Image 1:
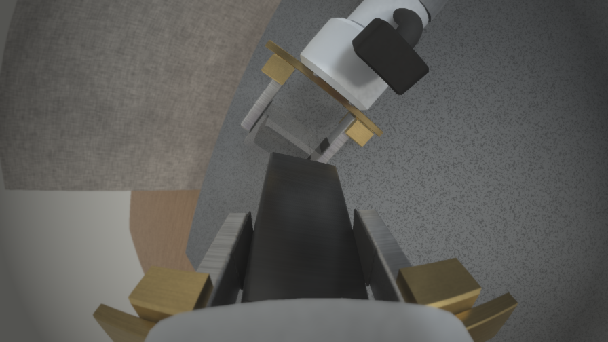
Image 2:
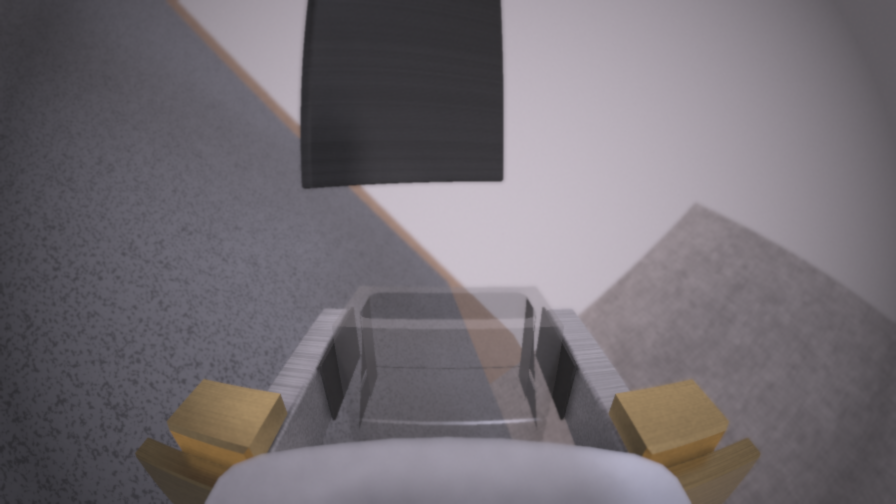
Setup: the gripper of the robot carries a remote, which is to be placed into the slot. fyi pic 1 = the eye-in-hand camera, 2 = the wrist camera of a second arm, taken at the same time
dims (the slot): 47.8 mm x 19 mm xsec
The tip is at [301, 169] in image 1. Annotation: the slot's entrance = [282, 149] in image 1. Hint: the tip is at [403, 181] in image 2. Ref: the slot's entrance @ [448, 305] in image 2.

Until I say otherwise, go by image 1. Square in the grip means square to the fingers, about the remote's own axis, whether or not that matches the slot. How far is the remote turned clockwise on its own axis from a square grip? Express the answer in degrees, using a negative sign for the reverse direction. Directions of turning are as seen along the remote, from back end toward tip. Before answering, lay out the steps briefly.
Across its tip, its midline runs from [268, 161] to [333, 175]
Square in the fingers, that would run from [267, 169] to [335, 168]
So it's rolled about 16° clockwise
Answer: 16
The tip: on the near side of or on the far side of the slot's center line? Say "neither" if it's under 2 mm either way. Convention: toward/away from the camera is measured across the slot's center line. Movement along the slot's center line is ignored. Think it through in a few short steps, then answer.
Image 1: tip at [301, 169], slot at [282, 149]
Image 2: tip at [403, 181], slot at [448, 305]
Let g be the gap along the axis, d the offset away from image 1's camera, and s the offset to the right in image 1
s ≈ 14.5 mm
In image 1 it looks 11.4 mm out along the axis: 0.44 g + 0.89 d - 0.08 s = 11.4
In image 2 it looks 27.6 mm out along the axis: 0.92 g + 0.33 d - 0.22 s = 27.6
Solving: g = 34.5 mm, d = -3.0 mm
Answer: Near side
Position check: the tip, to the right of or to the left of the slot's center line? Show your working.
Tip at [301, 169], slot at [282, 149]
Gap along the axis ≈ 34.7 mm
Pushed straight in, it lands at [300, 146]
Its miss has a component of 18.0 px right
Scale that way ≈ 1.24 px/mm
Offset = 18.0 / 1.24 = 14.5 mm
Answer: Right
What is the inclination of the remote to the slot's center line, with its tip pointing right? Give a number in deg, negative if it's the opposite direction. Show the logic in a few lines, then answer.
Tip at [301, 169]
50 mm back along its center line: [302, 221]
If it were straight, that would be at [302, 221]
The difference has a component of 0.0 px left
At about 2.02 px/mm, that's 0.0 / 2.02 = 0.0 mm
Its back end leans asin(0.0 / 50) = 0° that way
Answer: 0
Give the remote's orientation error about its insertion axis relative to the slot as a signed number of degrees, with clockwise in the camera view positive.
-24°
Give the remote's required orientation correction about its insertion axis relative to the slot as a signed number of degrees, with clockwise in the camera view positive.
24°
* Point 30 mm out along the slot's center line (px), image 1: [280, 168]
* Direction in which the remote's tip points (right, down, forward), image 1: [-0.02, -0.52, 0.85]
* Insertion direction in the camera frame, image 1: [-0.02, -0.52, 0.85]
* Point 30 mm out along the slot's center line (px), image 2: [448, 197]
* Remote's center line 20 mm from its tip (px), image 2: [402, 95]
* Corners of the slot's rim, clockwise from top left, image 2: [371, 292], [524, 292], [539, 317], [356, 317]
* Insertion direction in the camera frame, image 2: [0.00, 0.97, 0.25]
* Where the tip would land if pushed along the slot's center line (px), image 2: [407, 321]
